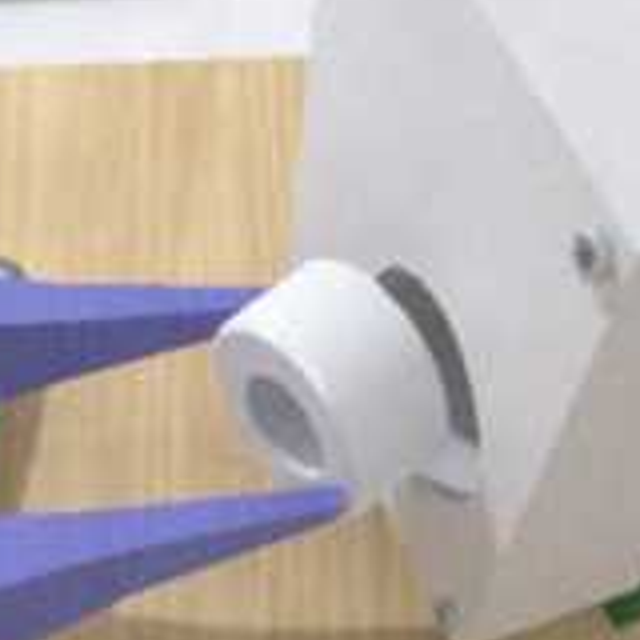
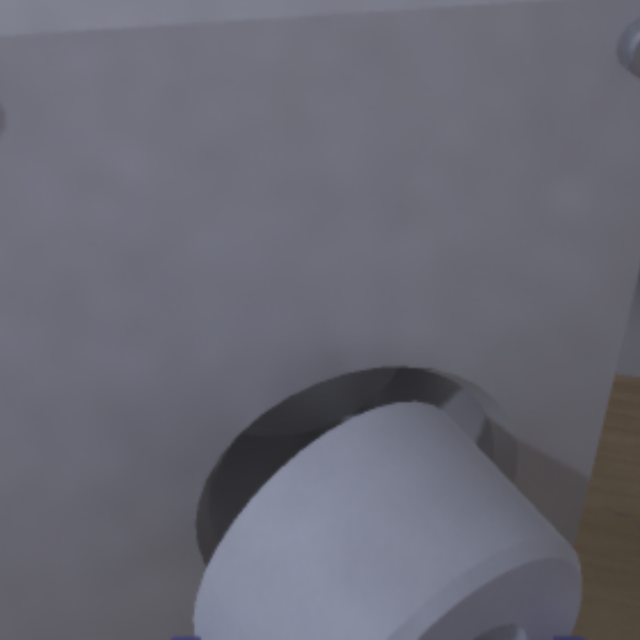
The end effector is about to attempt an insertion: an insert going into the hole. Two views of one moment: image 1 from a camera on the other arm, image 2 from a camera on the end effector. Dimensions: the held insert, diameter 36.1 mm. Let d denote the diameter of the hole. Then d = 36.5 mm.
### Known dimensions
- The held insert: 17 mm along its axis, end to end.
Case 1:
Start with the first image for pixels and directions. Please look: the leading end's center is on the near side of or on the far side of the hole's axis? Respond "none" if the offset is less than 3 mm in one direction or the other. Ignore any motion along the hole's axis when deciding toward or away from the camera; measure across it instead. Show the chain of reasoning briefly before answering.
The first image: leading end at (367, 364), hole at (419, 395)
The second image: leading end at (336, 537), hole at (360, 498)
Let g be the gap along the axis, d the offset away from the first image's camera, and s the offset downward in the first image
s ≈ -7.2 mm
In the first image it looks 6.3 mm out along the axis: 0.93 g + 0.37 d + 0.01 s = 6.3
In the second image it looks -4.1 mm across the axis (right is positive): -0.79 d + 0.61 s = -4.1
Solving: g = 7.0 mm, d = -0.4 mm
=> none

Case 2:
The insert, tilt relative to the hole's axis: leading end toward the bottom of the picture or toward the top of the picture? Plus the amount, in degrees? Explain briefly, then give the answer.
Leading end at (367, 364)
10 mm back along its center line: (319, 400)
If it were straight, that would be at (309, 384)
The difference has a component of 18.2 px toward the bottom of the picture
At about 6.51 px/mm, that's 18.2 / 6.51 = 2.8 mm
Its tail end leans asin(2.8 / 10) = 16° that way, so its leading end points toward the top of the picture
=> Up, 16°

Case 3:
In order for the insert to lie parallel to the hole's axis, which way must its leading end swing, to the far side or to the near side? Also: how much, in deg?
Near side, 8°

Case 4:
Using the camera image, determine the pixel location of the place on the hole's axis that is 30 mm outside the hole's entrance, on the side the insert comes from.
(245, 455)

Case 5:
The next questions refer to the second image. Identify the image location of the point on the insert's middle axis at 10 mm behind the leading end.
(399, 627)

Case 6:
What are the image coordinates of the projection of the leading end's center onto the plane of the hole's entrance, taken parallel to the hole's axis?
(315, 480)

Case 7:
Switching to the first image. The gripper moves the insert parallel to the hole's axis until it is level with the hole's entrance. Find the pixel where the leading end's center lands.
(408, 351)

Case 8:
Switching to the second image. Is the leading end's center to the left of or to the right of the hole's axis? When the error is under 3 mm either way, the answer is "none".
Left

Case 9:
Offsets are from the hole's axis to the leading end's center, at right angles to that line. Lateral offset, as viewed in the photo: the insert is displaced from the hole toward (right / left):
Left
